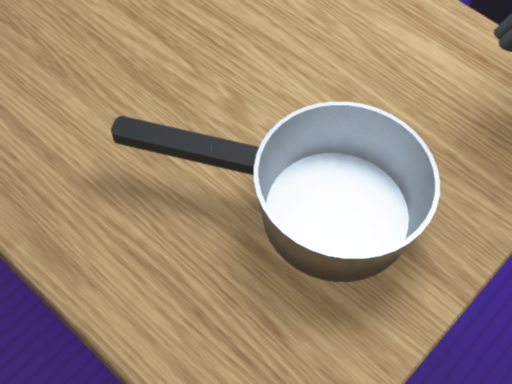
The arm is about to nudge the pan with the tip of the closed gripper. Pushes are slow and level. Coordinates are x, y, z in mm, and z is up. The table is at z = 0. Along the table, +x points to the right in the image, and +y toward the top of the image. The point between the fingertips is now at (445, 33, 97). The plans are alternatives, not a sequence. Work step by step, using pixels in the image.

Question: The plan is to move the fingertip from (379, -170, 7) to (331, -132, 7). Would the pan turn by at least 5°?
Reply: Center of mass: (332, 198)
Path: (437, 281) to (380, 242)
The line of the push goes through the center of mass.
That leaves almost no lever to turn it.
Answer: No

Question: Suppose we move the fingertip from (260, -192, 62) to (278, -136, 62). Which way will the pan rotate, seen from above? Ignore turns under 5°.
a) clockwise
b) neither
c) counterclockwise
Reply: Center of mass: (332, 198)
Path: (310, 276) to (329, 216)
Looking along the push, its line passes 4 mm right of the center of mass.
That leaves almost no lever to turn it.
Answer: b
